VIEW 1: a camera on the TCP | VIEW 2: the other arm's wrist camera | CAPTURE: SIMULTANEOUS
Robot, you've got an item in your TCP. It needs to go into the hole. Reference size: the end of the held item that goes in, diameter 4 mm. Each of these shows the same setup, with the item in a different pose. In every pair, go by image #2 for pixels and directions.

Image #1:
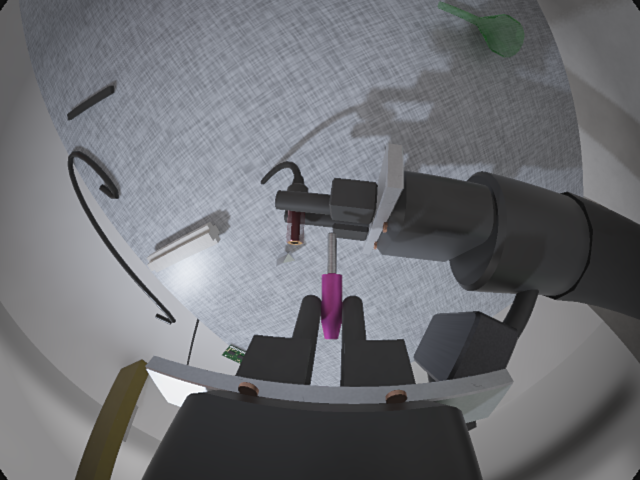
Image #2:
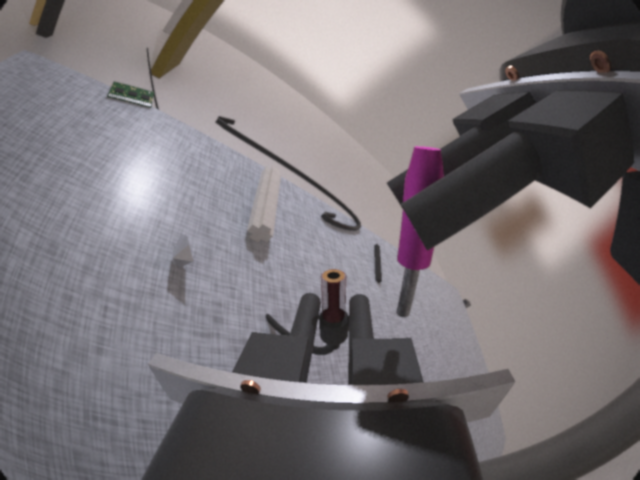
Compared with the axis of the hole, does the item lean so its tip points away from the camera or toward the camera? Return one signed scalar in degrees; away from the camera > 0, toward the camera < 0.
1

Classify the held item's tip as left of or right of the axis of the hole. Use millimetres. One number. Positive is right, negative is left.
22.7

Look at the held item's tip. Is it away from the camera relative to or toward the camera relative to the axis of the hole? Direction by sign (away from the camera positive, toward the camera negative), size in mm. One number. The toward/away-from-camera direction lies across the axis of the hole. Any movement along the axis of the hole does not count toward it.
-17.9

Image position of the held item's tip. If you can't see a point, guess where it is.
(402, 314)

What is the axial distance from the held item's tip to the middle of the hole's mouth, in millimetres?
1.1 mm

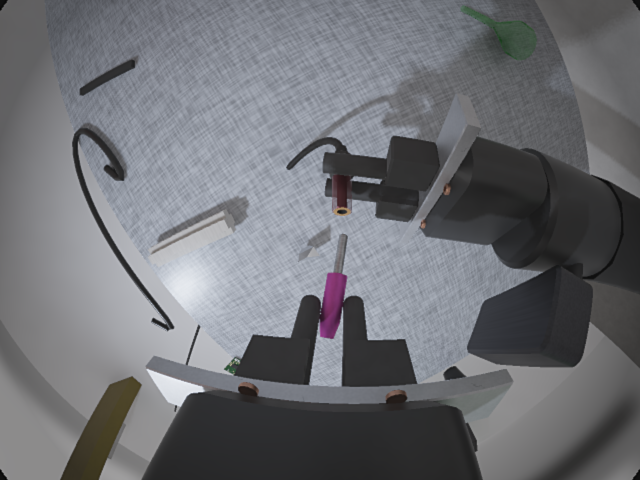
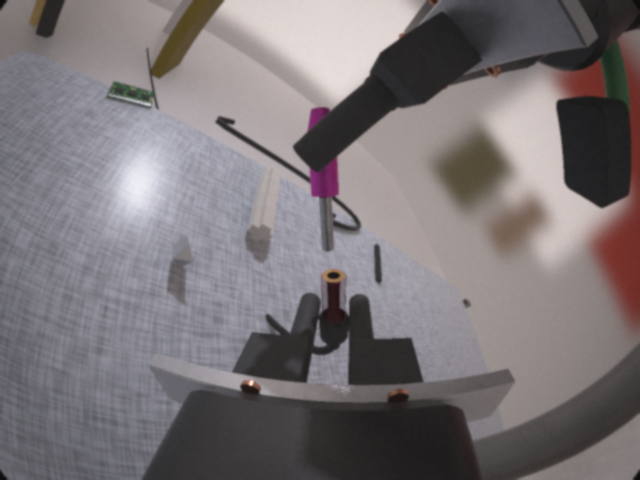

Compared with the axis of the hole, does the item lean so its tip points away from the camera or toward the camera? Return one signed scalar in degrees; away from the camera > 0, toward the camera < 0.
-8

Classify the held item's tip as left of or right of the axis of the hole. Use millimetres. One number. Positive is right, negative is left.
-1.7

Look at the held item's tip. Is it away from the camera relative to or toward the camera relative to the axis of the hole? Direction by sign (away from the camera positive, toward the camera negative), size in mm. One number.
-0.6

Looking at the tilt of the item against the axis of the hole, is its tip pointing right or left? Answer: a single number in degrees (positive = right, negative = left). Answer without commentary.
1

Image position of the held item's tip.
(328, 250)

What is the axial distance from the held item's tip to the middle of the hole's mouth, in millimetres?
10.5 mm

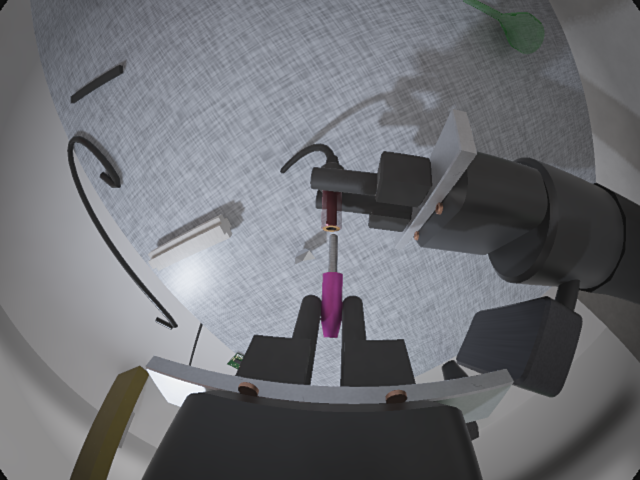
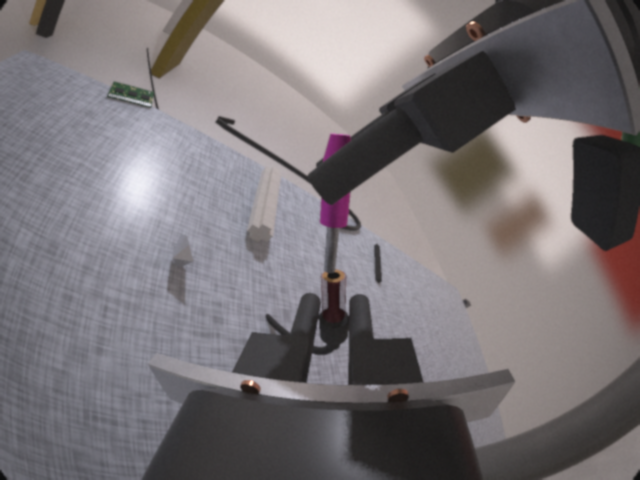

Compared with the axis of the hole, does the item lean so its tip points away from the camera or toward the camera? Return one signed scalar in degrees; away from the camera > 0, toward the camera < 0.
0

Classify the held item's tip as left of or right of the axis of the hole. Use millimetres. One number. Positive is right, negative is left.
-1.4

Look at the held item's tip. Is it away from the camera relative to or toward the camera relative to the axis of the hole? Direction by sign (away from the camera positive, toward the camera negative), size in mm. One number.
-1.0

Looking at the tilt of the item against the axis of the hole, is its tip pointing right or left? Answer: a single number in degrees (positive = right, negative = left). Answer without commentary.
-5

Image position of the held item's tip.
(329, 271)

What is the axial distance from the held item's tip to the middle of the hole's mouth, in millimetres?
2.6 mm

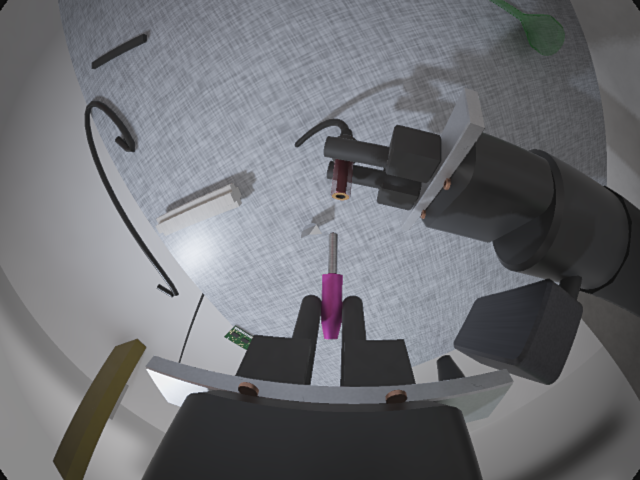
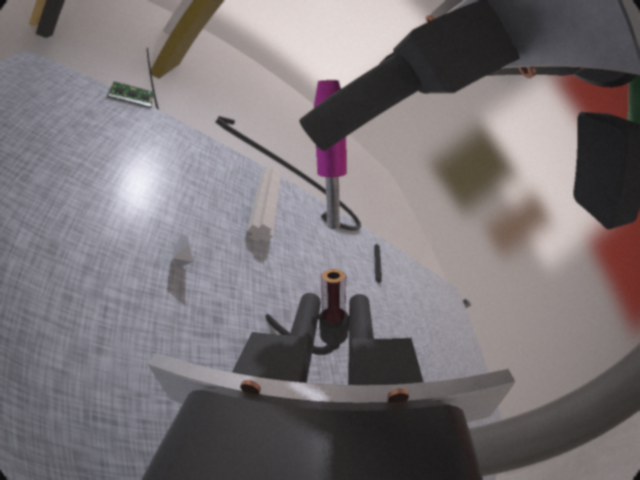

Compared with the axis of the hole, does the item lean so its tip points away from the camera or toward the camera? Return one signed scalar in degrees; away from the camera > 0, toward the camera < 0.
5

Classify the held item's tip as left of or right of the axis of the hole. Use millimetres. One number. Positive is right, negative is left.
0.2

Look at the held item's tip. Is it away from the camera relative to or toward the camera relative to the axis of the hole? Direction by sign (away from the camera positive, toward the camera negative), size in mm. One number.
1.4

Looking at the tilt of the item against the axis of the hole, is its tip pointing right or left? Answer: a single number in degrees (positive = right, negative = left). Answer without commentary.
0

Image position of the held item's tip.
(333, 227)

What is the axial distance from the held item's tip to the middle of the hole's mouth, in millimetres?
17.6 mm

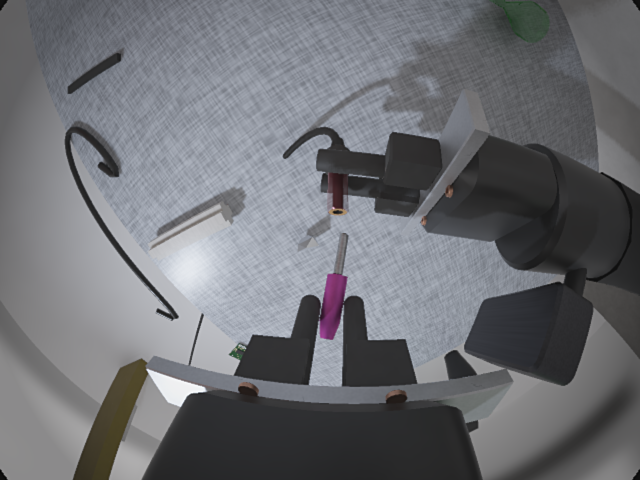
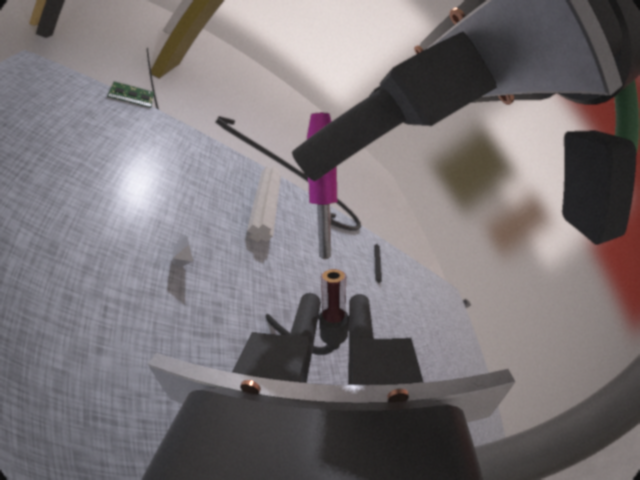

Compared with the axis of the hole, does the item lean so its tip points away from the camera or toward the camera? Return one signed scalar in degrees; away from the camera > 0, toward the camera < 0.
-9

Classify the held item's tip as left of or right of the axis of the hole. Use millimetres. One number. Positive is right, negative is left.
-2.7

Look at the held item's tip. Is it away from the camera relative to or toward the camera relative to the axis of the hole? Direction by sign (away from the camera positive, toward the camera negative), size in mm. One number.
-2.6

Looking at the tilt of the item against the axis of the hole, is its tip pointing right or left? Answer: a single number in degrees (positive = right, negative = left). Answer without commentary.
0

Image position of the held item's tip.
(325, 257)

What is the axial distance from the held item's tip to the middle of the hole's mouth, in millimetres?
8.9 mm
